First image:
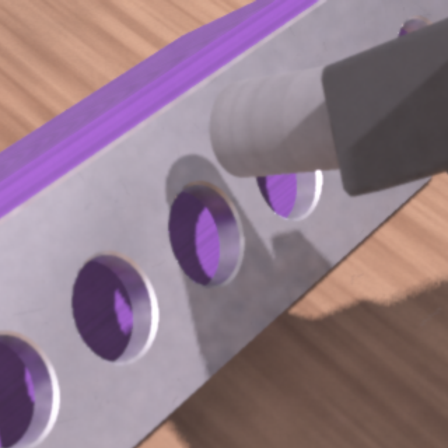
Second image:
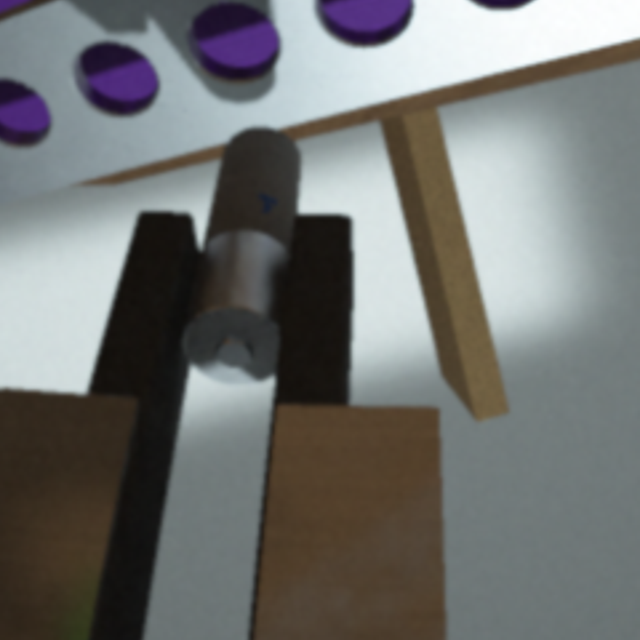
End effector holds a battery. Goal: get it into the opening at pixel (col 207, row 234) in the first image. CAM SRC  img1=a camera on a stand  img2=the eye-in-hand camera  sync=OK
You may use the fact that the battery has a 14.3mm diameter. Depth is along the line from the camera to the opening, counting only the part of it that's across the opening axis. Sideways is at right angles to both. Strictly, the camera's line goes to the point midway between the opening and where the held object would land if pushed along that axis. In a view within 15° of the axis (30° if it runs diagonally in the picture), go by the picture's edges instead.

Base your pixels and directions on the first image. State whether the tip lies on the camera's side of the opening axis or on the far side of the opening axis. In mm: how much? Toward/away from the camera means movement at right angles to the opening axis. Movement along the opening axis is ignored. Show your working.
The first image: tip at (240,129), opening at (207,234)
The second image: tip at (262,160), opening at (232,43)
Let g be the gap along the axis, d the offset away from the first image's camera, and s the offset downward in the first image
s ≈ -14.0 mm
In the first image it looks 8.9 mm out along the axis: 0.73 g + 0.68 d + 0.03 s = 8.9
In the second image it looks 10.4 mm across the axis (right is positive): -0.92 d - 0.4 s = 10.4
Solving: g = 17.6 mm, d = -5.2 mm
=> 5.2 mm to the camera's side
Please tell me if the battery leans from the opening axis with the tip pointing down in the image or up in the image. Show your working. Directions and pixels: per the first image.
Tip at (240,129)
10 mm back along its center line: (289,123)
If it were straight, that would be at (290,111)
The difference has a component of 11.5 px down in the image
At about 7.0 px/mm, that's 11.5 / 7.0 = 1.6 mm
Its rear end leans asin(1.6 / 10) = 9° that way, so its tip points up in the image
=> up
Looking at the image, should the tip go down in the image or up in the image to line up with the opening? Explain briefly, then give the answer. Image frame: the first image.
Tip at (240,129), opening at (207,234)
Gap along the axis ≈ 17.5 mm
Pushed straight in, it lands at (162,159)
Its miss has a component of 86.1 px up in the image
Scale that way ≈ 6.13 px/mm
Offset = 86.1 / 6.13 = 14.0 mm
=> down
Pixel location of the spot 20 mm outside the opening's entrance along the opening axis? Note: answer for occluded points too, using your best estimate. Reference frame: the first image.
(298,208)
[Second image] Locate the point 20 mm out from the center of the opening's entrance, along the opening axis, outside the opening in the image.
(215,107)
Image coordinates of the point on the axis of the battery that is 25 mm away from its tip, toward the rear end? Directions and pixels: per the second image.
(249,241)
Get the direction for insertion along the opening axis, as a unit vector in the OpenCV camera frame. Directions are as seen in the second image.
[0.01, -0.63, 0.77]
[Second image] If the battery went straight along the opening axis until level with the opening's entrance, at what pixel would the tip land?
(272,103)
